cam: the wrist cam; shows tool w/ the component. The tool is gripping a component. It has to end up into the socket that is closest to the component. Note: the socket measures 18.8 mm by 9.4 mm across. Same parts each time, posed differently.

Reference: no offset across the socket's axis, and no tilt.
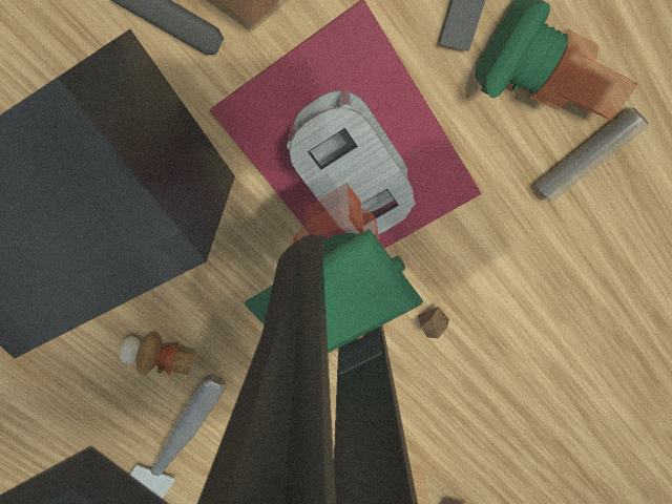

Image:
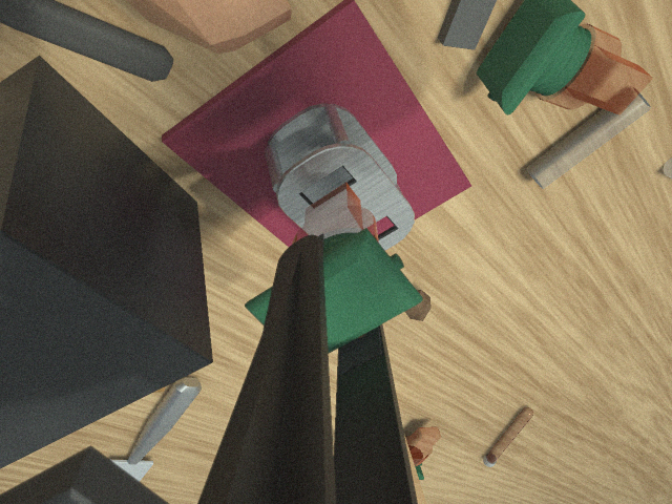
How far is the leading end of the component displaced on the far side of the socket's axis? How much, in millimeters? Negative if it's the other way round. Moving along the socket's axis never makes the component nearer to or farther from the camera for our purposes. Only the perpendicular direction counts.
0.1

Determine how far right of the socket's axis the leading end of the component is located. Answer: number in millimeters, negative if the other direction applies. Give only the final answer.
-0.1

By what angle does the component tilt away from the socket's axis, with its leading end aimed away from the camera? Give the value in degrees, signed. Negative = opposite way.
19

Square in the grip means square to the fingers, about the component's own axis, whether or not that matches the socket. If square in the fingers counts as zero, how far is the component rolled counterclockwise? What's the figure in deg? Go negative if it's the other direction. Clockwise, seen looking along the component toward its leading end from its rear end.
2

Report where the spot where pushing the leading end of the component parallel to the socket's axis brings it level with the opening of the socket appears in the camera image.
(327, 188)

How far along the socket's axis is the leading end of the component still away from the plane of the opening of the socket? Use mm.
8.6 mm

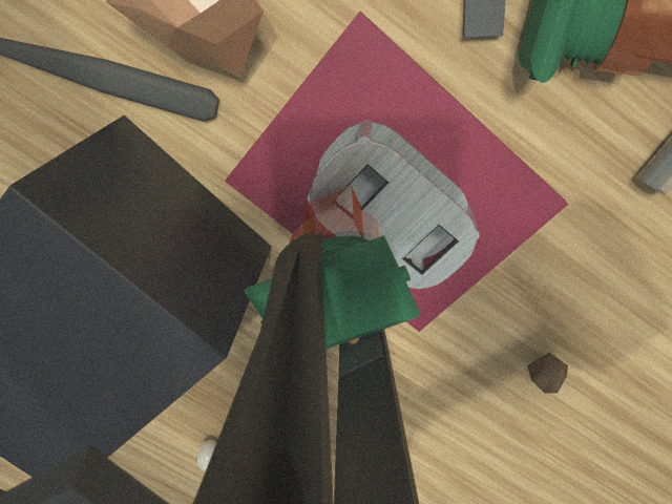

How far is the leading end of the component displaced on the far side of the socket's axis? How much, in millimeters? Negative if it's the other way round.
4.9

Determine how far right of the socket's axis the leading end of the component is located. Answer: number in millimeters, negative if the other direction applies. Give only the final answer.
-9.1

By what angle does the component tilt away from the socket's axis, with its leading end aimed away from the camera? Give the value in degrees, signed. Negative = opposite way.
-3

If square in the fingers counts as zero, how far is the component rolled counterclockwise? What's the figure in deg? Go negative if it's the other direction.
-10

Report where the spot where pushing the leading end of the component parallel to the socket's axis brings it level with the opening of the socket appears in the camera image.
(333, 200)

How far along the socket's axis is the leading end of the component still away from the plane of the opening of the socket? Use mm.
3.4 mm

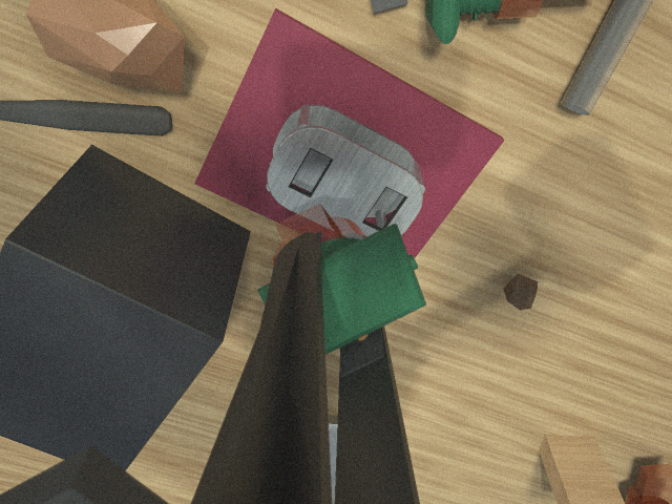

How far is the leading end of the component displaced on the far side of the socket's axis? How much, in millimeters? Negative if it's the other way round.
6.1

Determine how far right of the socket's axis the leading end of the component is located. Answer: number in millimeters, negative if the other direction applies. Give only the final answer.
-1.1

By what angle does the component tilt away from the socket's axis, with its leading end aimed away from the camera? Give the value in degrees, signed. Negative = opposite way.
12

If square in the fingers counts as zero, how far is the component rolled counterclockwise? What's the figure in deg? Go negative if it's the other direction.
-14

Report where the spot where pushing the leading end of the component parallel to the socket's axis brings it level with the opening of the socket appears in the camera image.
(306, 186)

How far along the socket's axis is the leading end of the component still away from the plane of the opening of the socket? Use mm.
30.3 mm
